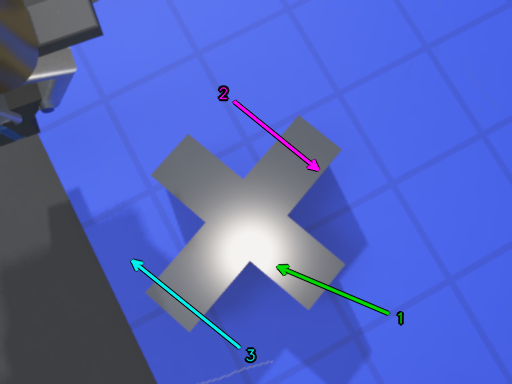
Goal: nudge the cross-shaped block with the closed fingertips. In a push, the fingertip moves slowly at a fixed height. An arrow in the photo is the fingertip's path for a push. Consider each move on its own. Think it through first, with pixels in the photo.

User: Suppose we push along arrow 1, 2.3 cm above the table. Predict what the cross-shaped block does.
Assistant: Center of mass: [246, 222]
Path: [387, 313] to [278, 267]
Looking along the push, its line passes 1.3 cm left of the center of mass.
Pushing on the left turns it clockwise.
Answer: It slides, and turns clockwise by about 20° (seen from above).

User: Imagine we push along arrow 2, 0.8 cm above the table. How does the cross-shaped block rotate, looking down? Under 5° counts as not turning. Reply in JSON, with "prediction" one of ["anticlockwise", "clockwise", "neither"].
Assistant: Center of mass: [246, 222]
Path: [234, 102] to [317, 169]
Looking along the push, its line passes 4.1 cm left of the center of mass.
Pushing on the left turns it clockwise.
Answer: {"prediction": "clockwise"}
